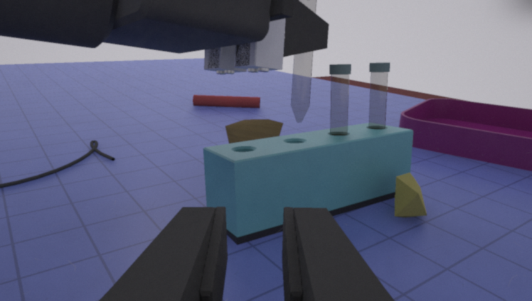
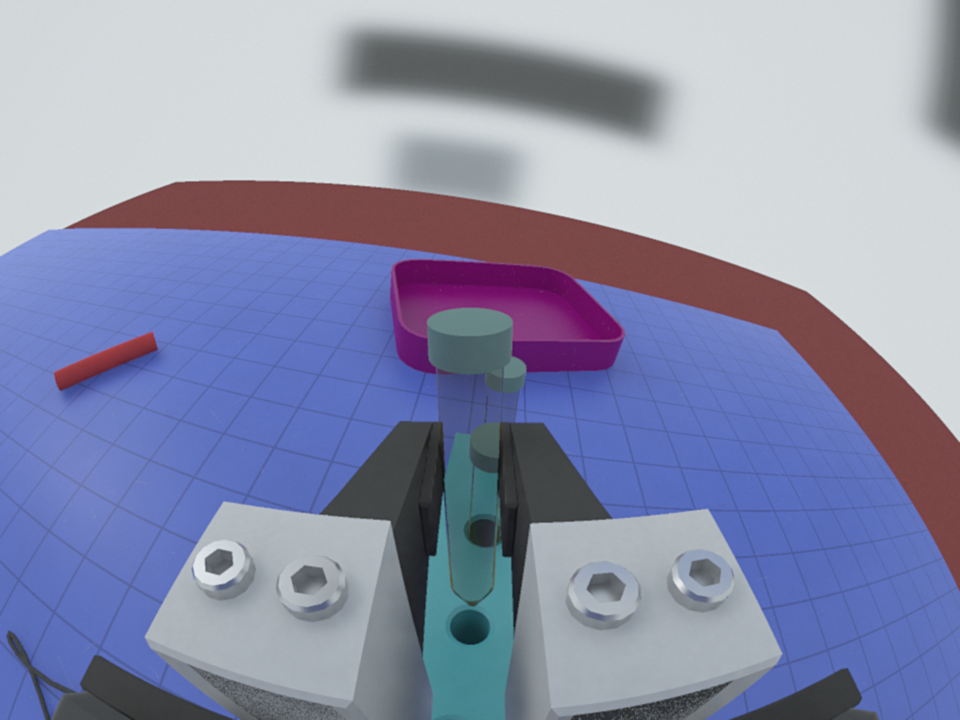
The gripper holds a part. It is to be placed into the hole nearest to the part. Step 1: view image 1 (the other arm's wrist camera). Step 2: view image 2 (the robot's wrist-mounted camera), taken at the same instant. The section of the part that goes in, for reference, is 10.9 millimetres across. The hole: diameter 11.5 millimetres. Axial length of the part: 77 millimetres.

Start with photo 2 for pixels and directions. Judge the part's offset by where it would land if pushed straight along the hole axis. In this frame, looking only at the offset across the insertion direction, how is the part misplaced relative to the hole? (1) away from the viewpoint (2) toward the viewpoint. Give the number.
1
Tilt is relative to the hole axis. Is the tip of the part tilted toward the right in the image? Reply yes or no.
yes
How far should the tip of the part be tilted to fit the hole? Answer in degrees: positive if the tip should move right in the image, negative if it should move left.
-4°
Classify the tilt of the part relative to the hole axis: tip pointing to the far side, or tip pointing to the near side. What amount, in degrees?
near side, 8 deg
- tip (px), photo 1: [299, 122]
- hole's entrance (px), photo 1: [294, 140]
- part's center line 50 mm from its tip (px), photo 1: [304, 35]
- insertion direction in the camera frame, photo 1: [0.02, 0.97, 0.23]
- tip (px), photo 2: [472, 602]
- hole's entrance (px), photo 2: [470, 625]
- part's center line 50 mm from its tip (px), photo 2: [470, 460]
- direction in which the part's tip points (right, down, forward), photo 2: [-0.01, 0.90, 0.43]
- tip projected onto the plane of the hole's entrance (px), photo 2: [471, 615]
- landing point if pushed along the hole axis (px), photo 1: [299, 139]
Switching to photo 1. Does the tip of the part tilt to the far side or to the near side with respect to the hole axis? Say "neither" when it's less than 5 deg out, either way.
near side
